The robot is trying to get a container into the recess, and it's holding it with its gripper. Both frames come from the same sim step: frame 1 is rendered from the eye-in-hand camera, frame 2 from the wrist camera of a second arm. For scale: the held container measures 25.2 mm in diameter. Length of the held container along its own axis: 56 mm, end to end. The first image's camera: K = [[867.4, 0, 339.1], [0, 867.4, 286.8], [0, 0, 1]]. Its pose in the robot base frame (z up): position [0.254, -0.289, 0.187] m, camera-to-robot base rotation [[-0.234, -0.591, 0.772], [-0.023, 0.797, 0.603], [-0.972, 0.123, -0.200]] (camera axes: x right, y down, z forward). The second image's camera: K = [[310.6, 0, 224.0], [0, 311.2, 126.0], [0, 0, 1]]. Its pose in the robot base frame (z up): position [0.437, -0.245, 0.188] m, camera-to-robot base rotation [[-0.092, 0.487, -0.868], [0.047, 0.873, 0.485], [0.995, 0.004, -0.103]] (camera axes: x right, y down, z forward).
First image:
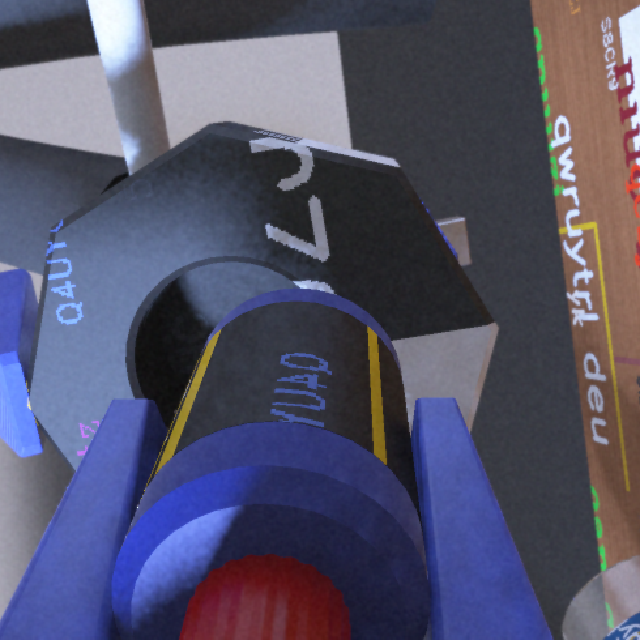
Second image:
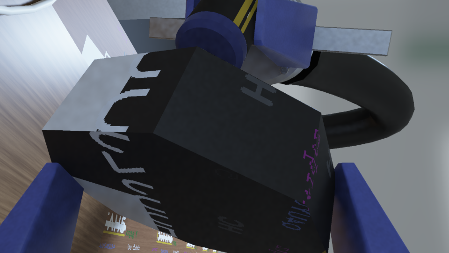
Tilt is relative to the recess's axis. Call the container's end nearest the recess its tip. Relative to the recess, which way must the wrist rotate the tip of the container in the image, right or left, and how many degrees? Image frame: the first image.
Right, 2.2 degrees
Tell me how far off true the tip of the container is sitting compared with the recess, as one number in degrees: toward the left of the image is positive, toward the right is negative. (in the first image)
2.2°
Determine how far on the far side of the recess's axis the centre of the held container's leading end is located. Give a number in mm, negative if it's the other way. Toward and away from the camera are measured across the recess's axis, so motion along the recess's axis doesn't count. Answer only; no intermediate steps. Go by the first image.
-10.4
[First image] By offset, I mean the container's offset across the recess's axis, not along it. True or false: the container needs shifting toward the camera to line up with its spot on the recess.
False
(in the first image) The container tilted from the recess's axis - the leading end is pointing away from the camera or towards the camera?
towards
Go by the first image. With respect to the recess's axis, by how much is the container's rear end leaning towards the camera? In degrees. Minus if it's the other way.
-6.8
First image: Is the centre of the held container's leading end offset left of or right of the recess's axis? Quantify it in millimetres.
9.7 mm right
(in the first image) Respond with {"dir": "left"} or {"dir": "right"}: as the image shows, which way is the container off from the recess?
{"dir": "right"}
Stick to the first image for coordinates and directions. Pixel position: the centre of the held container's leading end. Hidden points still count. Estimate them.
[300, 377]
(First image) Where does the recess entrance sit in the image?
[233, 362]
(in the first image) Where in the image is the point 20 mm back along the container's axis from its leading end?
[289, 459]
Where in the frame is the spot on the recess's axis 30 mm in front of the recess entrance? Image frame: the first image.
[201, 431]
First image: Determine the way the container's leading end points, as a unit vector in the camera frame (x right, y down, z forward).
[0.01, -0.32, 0.95]
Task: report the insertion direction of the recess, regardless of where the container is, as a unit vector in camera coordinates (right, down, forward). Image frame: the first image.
[0.01, -0.20, 0.98]
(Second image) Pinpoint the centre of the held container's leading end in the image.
[206, 55]
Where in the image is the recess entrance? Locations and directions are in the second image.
[218, 141]
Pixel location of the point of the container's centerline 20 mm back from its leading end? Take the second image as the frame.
[224, 25]
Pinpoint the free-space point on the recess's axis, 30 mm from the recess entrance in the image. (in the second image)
[244, 70]
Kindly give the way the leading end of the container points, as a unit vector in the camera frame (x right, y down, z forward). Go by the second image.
[-0.31, 0.72, -0.62]
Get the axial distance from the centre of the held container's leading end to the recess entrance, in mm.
29.1
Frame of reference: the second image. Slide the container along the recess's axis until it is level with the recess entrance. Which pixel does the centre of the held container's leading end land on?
[175, 121]
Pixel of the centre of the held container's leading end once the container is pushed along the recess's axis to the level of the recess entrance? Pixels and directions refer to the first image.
[310, 321]
